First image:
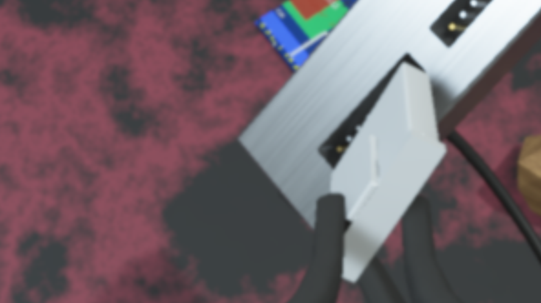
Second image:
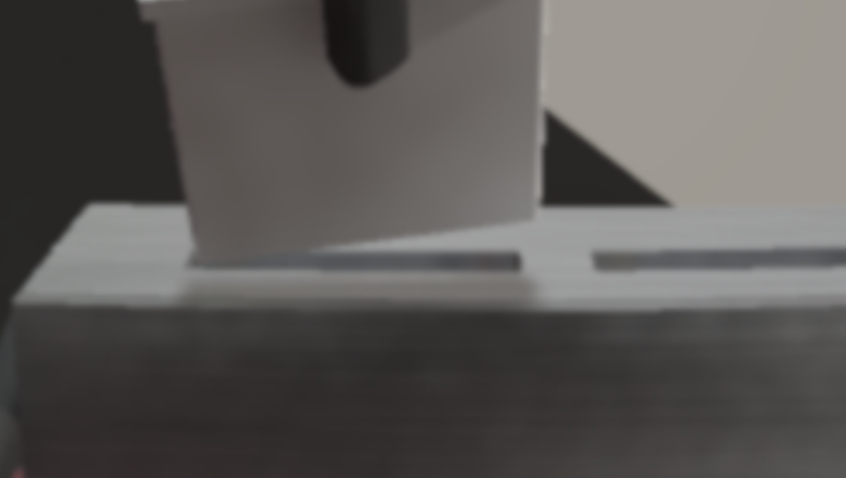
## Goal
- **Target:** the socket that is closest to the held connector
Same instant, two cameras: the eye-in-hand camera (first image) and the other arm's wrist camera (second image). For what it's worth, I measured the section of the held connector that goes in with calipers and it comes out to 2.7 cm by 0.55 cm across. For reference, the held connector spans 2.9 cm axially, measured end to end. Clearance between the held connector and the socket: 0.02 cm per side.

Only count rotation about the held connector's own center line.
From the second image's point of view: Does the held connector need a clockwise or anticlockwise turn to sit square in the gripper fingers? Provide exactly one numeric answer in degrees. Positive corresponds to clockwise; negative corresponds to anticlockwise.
-28.4

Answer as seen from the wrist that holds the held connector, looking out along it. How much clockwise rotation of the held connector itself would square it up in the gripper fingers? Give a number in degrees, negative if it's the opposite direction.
-28.4
